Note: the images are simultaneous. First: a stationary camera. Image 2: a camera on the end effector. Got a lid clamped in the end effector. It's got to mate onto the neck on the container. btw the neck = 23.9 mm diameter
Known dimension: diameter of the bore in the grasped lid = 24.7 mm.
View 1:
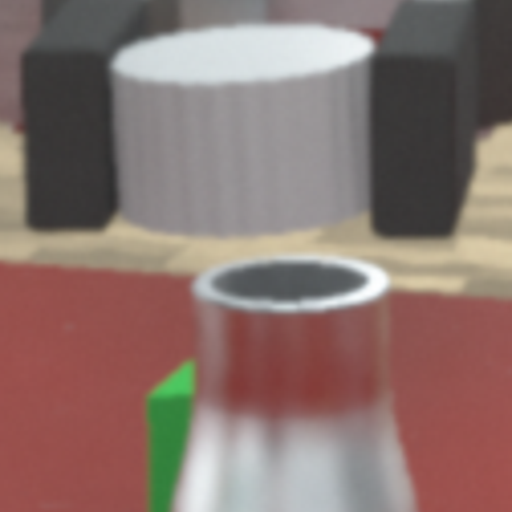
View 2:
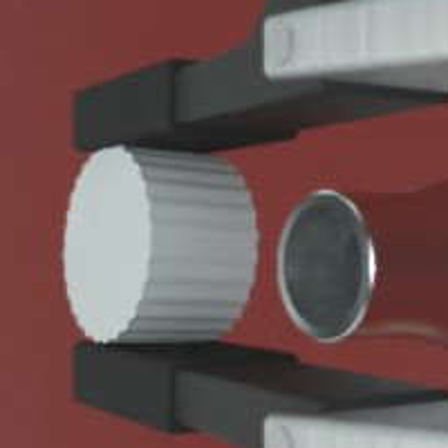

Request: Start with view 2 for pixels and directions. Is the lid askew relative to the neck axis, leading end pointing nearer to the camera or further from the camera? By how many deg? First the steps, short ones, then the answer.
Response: Leading end at (204, 249)
10 mm back along its center line: (150, 245)
If it were straight, that would be at (150, 249)
The difference has a component of 0.1 px nearer to the camera
At about 3.01 px/mm, that's 0.1 / 3.01 = 0.0 mm
Its tail end leans asin(0.0 / 10) = 0° that way
=> 0°
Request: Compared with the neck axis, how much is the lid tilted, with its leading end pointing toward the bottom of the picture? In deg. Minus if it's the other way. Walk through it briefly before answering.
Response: Leading end at (204, 249)
10 mm back along its center line: (150, 245)
If it were straight, that would be at (150, 249)
The difference has a component of 3.2 px toward the top of the picture
At about 6.32 px/mm, that's 3.2 / 6.32 = 0.5 mm
Its tail end leans asin(0.5 / 10) = 3° that way, so its leading end points toward the bottom of the picture
=> 3
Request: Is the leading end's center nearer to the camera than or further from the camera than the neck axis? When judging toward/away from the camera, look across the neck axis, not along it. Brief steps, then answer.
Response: View 2: leading end at (204, 249), neck at (320, 266)
View 1: leading end at (252, 204), neck at (291, 281)
Let g be the gap along the axis, d the offset away from view 2's camera, and s the offset downward in view 2
s ≈ -2.9 mm
In view 2 it looks 18.7 mm out along the axis: 0.78 g + 0.62 d + 0.01 s = 18.7
In view 1 it looks 9.1 mm out along the axis: 0.96 g - 0.27 d - 0.03 s = 9.1
Solving: g = 13.2 mm, d = 13.6 mm
=> further
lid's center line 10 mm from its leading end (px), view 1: (246, 121)
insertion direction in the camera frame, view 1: [-0.01, 0.98, 0.22]
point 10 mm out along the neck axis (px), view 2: (268, 266)
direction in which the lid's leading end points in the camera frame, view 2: [0.87, 0.05, 0.48]
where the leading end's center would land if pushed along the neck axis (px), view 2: (270, 248)
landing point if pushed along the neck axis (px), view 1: (253, 312)
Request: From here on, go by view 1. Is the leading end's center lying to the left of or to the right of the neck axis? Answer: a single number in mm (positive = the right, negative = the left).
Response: -4.5
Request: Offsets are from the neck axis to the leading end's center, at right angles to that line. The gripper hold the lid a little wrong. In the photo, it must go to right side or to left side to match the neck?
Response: Right side
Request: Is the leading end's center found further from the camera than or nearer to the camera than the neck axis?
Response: nearer
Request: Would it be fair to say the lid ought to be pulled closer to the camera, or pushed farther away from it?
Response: pushed
